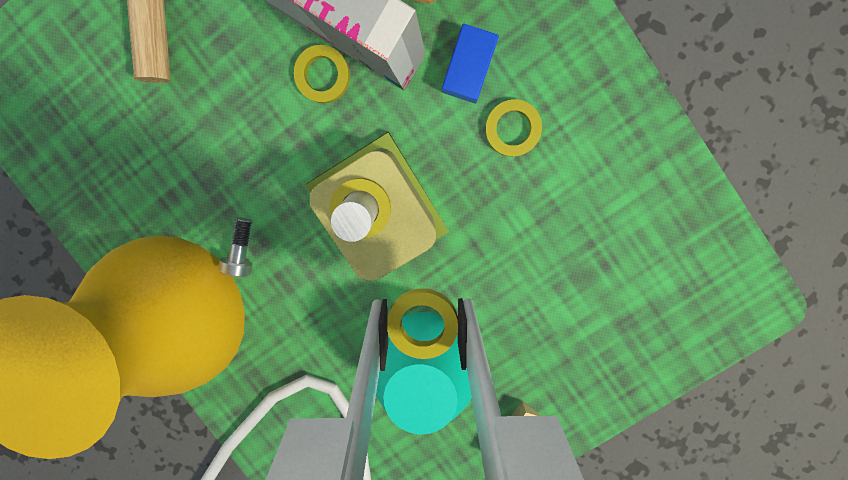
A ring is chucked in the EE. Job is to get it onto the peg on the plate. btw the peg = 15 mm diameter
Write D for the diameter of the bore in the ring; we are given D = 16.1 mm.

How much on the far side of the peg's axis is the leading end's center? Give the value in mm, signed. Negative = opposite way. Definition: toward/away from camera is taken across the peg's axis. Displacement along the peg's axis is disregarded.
28
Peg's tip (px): (351, 222)
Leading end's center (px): (423, 321)
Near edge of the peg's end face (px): (355, 202)
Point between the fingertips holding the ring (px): (422, 321)
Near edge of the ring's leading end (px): (431, 289)
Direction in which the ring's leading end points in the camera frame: [0.08, -0.23, 0.97]
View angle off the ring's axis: 24 deg

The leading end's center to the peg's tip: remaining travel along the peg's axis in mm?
Hard to tell when looking along the axis: roughly 6 to 25 mm. A look from the side would help.
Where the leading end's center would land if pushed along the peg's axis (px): (423, 311)
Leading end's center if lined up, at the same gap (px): (347, 227)
